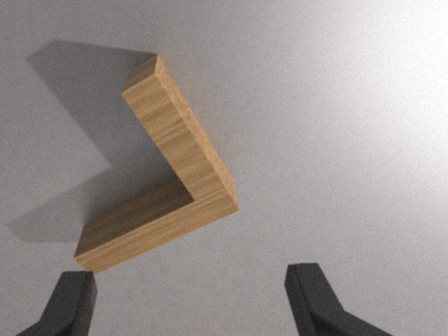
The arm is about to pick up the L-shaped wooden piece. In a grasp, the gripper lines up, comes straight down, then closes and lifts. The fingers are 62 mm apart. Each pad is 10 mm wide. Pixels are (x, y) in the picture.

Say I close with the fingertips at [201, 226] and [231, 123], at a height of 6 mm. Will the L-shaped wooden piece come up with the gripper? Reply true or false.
false
